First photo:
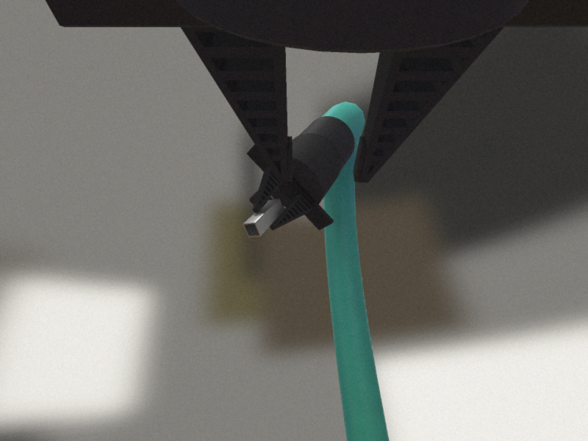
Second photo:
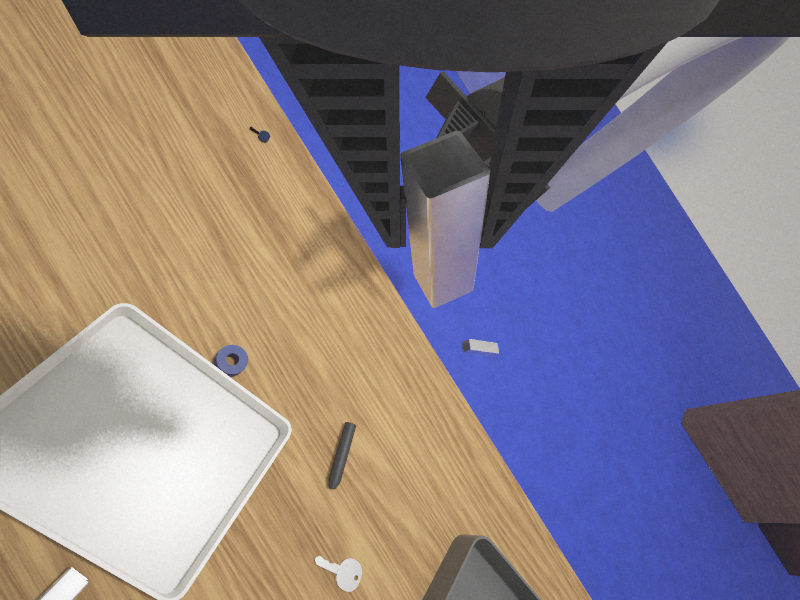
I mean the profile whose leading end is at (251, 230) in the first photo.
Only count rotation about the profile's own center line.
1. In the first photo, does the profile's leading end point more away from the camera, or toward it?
toward

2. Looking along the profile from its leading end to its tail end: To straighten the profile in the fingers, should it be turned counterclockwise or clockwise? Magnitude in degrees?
counterclockwise, 25°

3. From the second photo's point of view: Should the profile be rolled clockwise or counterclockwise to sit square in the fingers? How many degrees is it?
clockwise, 25°

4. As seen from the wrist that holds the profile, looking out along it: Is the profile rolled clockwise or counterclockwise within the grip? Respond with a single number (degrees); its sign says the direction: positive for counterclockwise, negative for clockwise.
25

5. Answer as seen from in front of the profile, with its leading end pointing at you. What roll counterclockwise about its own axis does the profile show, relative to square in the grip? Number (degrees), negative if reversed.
-25
